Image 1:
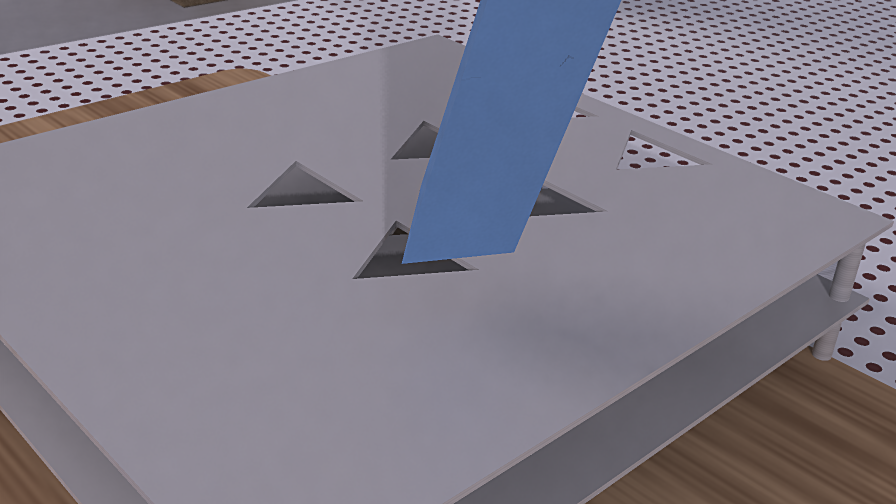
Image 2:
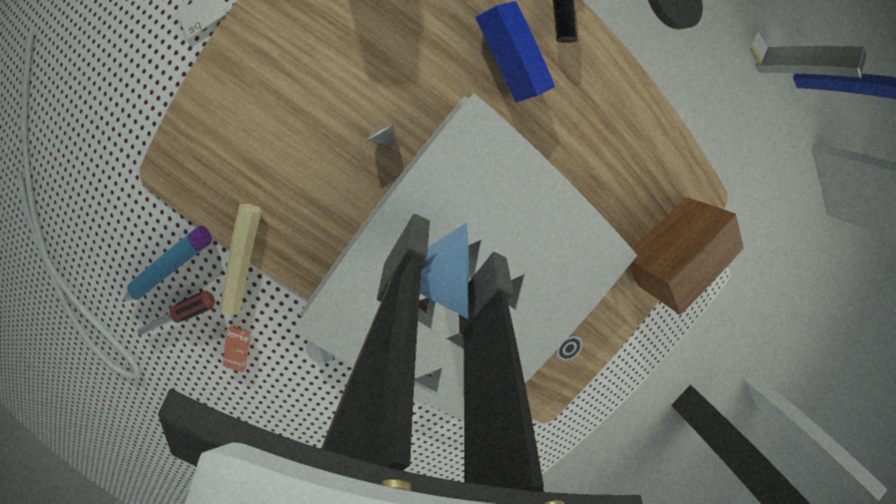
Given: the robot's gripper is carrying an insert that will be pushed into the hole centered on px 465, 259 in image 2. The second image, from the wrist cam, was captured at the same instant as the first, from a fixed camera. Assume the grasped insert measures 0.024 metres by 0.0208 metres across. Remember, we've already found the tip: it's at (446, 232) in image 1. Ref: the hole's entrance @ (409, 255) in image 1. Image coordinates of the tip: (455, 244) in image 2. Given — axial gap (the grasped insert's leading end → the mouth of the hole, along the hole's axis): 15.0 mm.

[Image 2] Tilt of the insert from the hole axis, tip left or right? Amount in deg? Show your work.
Tip at (455, 244)
50 mm back along its center line: (451, 259)
If it were straight, that would be at (478, 279)
The difference has a component of 26.7 px left
At about 2.31 px/mm, that's 26.7 / 2.31 = 11.6 mm
Its back end leans asin(11.6 / 50) = 13° that way, so its tip points right
Answer: 13° right
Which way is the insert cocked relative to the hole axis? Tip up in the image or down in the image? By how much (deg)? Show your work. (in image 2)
Tip at (455, 244)
50 mm back along its center line: (451, 259)
If it were straight, that would be at (478, 279)
The difference has a component of 20.5 px up in the image
At about 2.19 px/mm, that's 20.5 / 2.19 = 9.4 mm
Its back end leans asin(9.4 / 50) = 11° that way, so its tip points down in the image
Answer: 11° down
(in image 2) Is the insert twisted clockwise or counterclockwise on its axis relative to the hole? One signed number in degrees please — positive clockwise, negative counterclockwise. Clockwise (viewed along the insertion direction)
-11
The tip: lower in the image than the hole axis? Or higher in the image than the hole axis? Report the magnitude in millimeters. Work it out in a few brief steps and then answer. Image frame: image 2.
Tip at (455, 244), hole at (465, 259)
Gap along the axis ≈ 15.0 mm
Pushed straight in, it lands at (450, 236)
Its miss has a component of 23.6 px up in the image
Scale that way ≈ 1.59 px/mm
Offset = 23.6 / 1.59 = 14.8 mm
Answer: 14.8 mm higher
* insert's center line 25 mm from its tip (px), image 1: (481, 132)
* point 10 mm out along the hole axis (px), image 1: (410, 214)
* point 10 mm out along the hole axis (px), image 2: (469, 265)
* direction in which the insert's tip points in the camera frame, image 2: [0.06, -0.15, 0.99]
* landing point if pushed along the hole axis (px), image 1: (442, 297)
